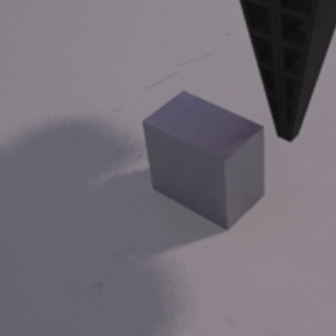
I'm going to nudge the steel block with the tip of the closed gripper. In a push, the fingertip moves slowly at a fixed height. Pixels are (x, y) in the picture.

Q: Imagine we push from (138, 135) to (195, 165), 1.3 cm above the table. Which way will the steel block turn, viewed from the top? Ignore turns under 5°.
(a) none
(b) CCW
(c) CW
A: a
